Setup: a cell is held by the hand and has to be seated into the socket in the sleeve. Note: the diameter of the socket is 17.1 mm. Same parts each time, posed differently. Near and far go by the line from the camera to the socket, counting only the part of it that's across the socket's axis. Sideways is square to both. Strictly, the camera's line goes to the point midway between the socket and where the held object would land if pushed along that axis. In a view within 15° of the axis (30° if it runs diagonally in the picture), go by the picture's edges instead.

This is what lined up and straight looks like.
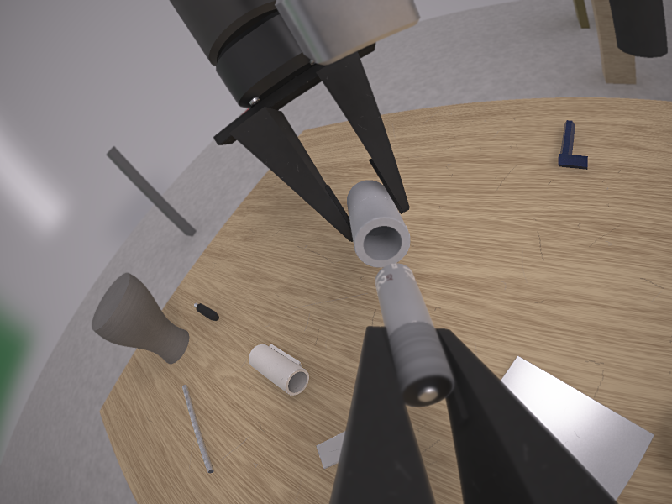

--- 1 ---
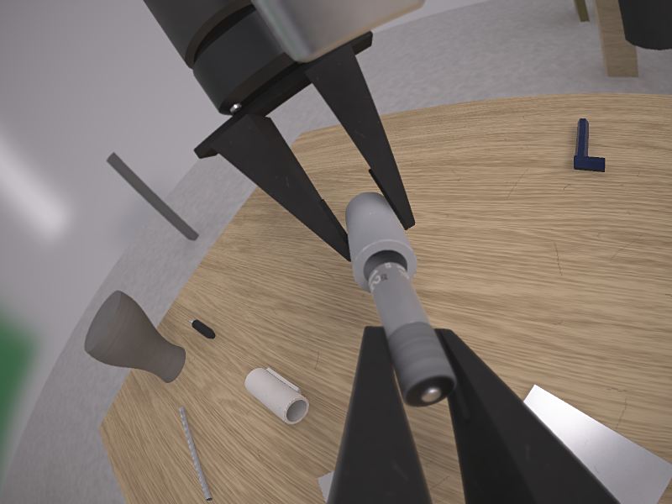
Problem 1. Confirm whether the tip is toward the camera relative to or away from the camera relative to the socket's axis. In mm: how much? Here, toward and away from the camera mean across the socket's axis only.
0.4 mm toward
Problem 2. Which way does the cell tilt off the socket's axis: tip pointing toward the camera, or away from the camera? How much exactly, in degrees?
2.1 degrees toward
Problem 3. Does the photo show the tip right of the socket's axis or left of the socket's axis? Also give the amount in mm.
0.2 mm left
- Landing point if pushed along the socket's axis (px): [384, 268]

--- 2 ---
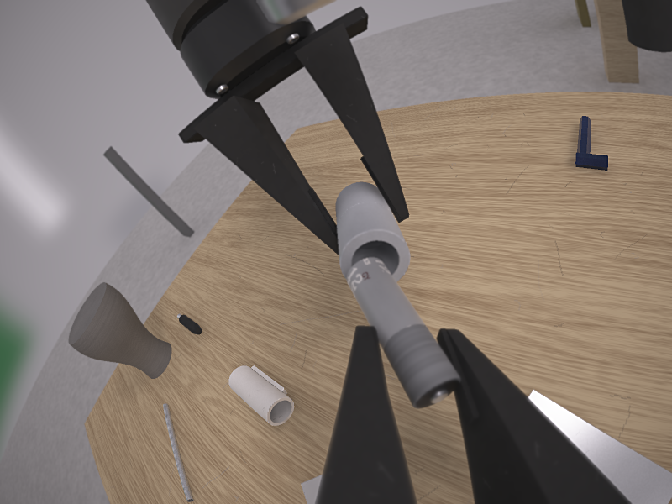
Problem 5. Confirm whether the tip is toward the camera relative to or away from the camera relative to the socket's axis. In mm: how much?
2.0 mm away
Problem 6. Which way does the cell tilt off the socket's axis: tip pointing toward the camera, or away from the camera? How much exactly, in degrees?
13.0 degrees toward
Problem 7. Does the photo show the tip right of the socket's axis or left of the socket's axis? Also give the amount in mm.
4.3 mm left
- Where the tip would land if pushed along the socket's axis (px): [364, 269]

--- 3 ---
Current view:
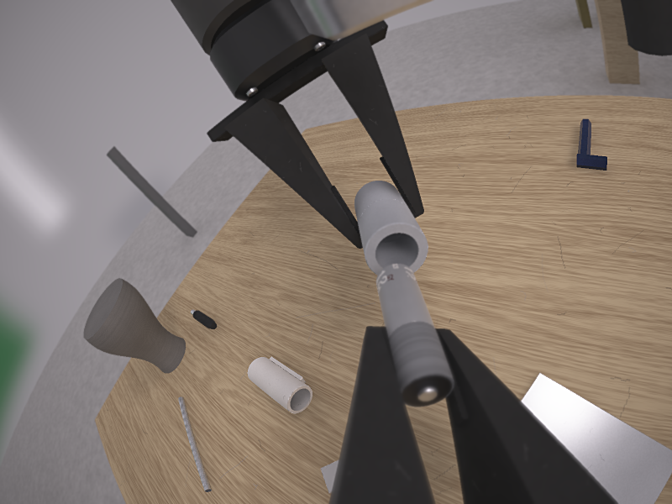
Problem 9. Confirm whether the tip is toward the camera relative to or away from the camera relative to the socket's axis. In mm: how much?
4.0 mm away
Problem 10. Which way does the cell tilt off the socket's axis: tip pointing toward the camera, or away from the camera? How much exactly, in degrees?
0.3 degrees away
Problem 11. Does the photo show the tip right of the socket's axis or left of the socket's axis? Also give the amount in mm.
4.0 mm left
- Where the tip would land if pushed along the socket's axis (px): [390, 264]

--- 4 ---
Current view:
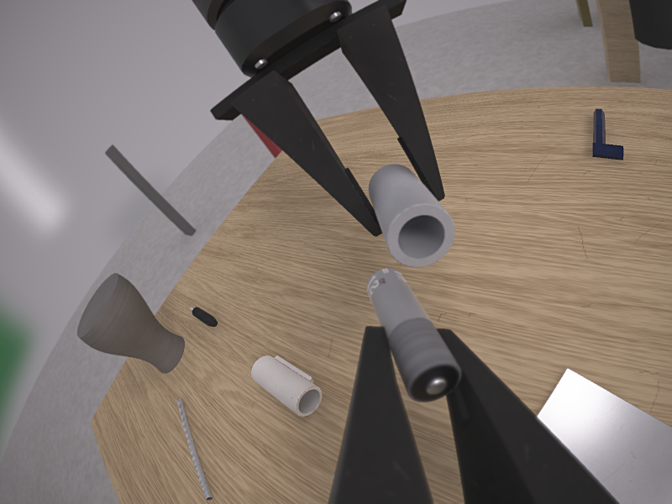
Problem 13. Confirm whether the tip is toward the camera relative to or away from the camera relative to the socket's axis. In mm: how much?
12.0 mm away
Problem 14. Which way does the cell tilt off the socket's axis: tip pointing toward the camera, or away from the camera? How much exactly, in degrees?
2.9 degrees away
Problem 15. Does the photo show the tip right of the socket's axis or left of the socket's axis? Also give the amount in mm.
18.4 mm left
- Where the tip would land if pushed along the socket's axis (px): [384, 282]

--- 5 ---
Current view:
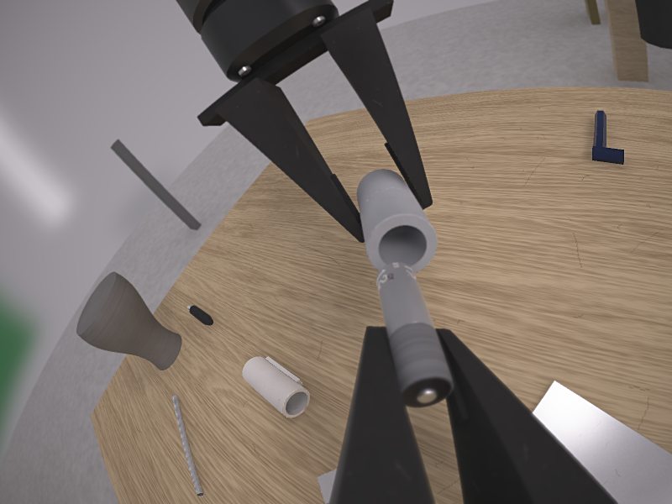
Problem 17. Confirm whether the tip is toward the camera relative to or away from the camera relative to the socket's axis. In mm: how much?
11.4 mm away
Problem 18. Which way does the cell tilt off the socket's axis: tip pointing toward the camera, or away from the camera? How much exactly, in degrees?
0.5 degrees toward
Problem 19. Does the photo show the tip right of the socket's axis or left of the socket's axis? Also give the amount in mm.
5.8 mm left
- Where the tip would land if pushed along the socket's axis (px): [395, 278]

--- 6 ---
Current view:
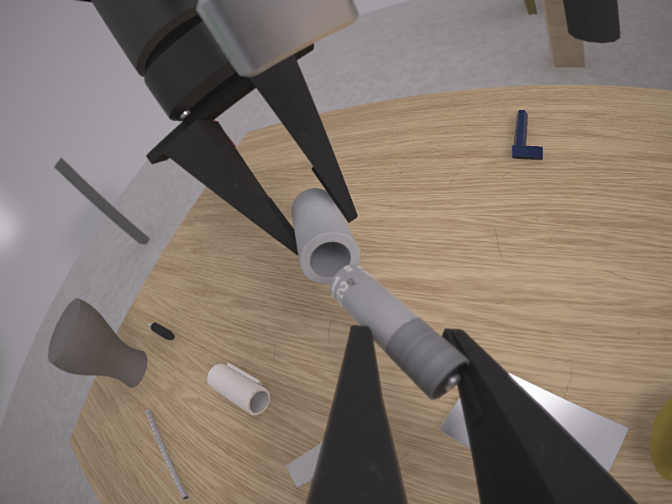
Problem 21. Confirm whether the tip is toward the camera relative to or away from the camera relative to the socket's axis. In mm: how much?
4.0 mm toward
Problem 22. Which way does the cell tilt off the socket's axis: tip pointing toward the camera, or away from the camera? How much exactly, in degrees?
8.6 degrees toward
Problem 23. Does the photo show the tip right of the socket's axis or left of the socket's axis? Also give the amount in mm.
3.1 mm right
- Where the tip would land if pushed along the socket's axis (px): [334, 249]

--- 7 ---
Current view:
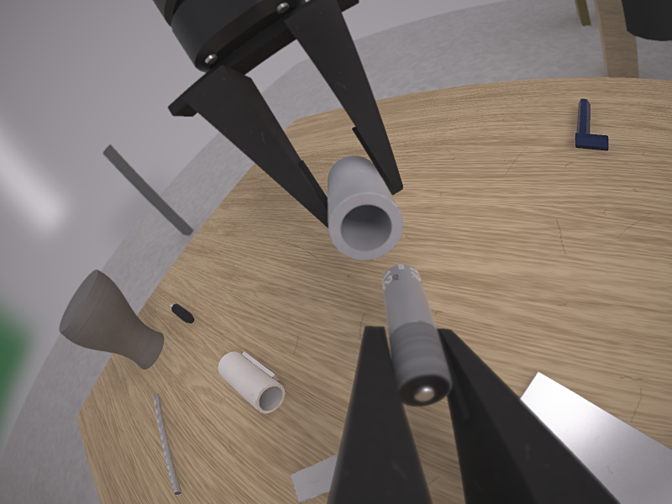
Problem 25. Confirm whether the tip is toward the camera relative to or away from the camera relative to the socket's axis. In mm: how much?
24.1 mm away
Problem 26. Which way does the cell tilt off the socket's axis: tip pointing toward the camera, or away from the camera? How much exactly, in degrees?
2.0 degrees away
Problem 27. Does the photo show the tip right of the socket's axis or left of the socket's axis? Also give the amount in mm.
6.1 mm right
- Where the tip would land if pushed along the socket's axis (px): [400, 279]
